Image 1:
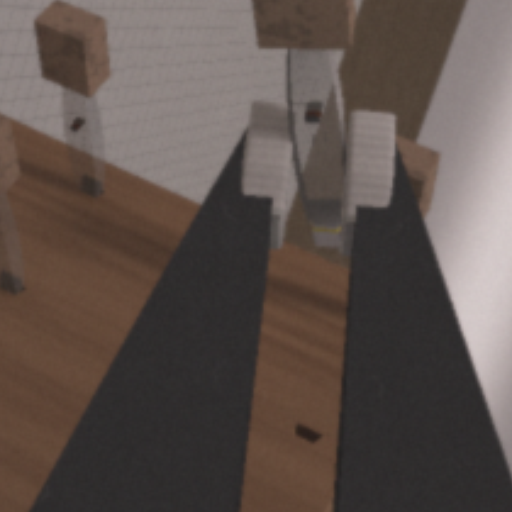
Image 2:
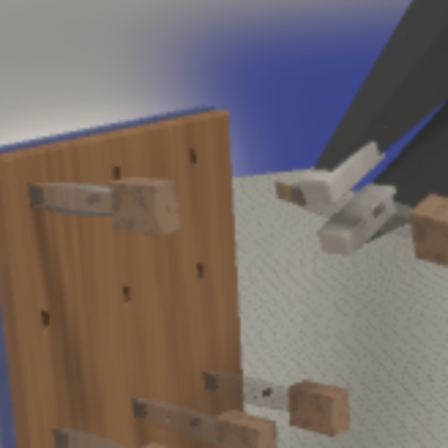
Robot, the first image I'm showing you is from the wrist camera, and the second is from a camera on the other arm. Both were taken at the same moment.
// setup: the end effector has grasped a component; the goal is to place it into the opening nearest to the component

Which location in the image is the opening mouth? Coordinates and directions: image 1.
[306, 433]
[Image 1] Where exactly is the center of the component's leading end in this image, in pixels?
[328, 242]
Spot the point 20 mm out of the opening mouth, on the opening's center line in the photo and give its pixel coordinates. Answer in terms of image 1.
[312, 373]
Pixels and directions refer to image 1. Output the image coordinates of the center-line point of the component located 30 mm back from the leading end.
[311, 70]
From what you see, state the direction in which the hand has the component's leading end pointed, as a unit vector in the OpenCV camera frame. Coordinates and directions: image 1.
[0.06, 0.73, 0.68]
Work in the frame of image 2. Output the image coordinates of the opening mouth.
[117, 175]
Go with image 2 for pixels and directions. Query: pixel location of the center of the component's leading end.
[278, 188]
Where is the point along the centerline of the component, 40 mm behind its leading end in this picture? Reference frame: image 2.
[442, 231]
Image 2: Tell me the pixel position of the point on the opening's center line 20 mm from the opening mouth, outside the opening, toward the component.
[174, 179]
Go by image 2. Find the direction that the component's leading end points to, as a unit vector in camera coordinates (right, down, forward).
[-0.61, -0.31, 0.73]
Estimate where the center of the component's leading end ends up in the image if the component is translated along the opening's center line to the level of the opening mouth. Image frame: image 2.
[114, 175]
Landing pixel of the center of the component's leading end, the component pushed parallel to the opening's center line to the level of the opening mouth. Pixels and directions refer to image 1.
[309, 428]
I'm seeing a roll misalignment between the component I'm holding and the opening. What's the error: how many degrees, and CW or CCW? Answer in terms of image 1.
21° CCW
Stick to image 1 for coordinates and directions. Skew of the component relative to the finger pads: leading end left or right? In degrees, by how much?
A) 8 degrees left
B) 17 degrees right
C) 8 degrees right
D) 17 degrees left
C
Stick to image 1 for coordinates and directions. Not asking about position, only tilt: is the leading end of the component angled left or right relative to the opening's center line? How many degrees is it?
Right, 8 degrees
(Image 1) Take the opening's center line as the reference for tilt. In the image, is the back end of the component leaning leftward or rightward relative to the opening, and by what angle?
Leftward, 8°
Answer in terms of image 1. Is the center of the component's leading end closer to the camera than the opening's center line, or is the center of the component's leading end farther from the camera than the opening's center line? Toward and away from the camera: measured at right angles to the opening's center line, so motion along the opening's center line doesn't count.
Farther
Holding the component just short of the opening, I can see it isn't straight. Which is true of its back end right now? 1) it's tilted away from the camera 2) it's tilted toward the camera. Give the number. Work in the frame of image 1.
1
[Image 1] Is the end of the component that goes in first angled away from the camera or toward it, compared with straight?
toward
